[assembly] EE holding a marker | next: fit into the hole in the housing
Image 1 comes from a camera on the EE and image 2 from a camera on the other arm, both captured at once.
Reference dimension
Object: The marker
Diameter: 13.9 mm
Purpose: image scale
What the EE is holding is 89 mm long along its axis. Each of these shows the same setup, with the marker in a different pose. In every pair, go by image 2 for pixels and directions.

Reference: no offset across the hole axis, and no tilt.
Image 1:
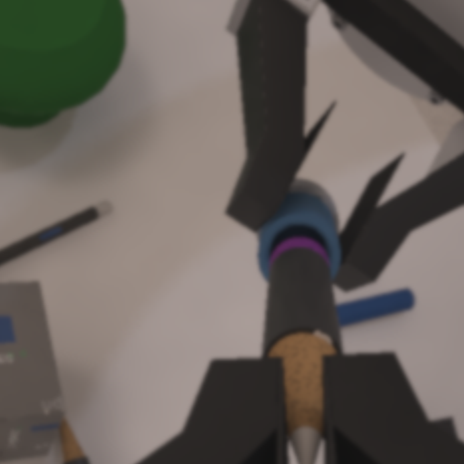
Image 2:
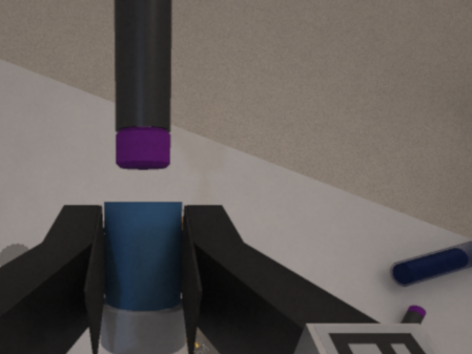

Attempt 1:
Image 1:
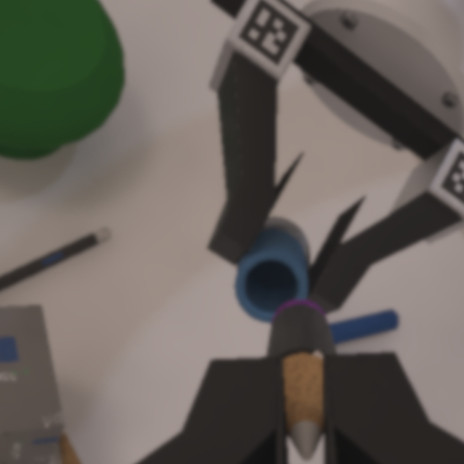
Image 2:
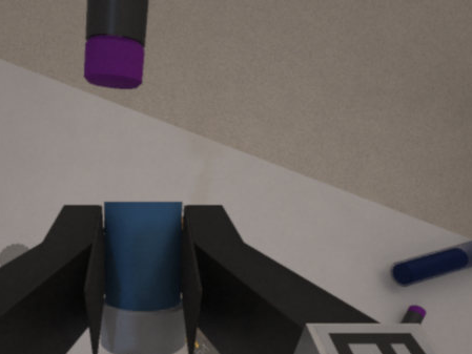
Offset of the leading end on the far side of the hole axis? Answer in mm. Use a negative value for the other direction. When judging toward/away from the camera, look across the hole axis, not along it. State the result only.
-2.4
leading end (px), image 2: (112, 84)

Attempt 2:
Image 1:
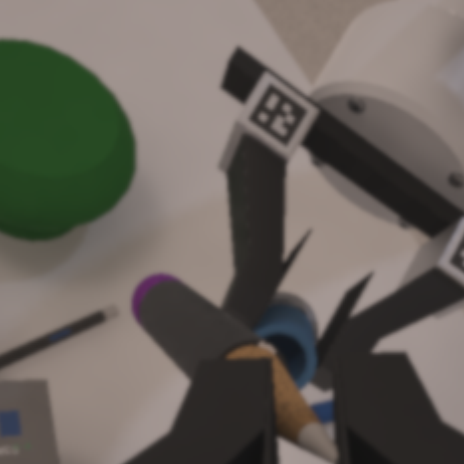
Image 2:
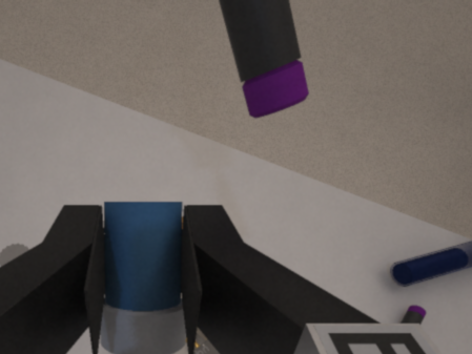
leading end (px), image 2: (279, 108)

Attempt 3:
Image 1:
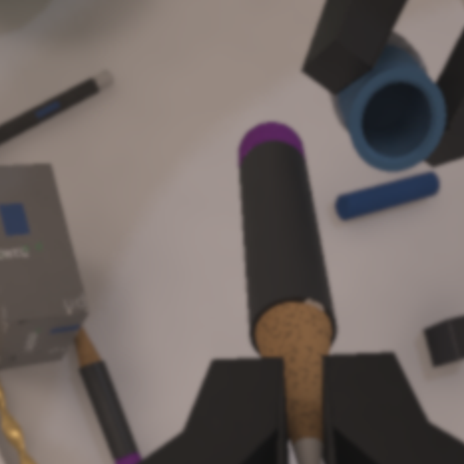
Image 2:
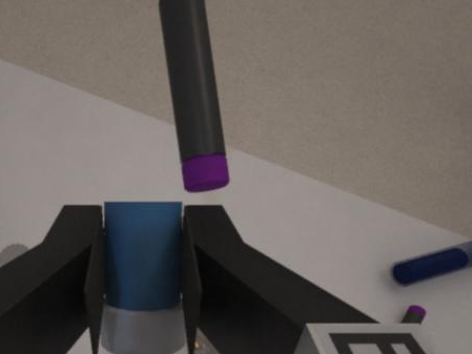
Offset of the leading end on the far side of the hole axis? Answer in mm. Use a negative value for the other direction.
+20.2
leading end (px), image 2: (207, 188)
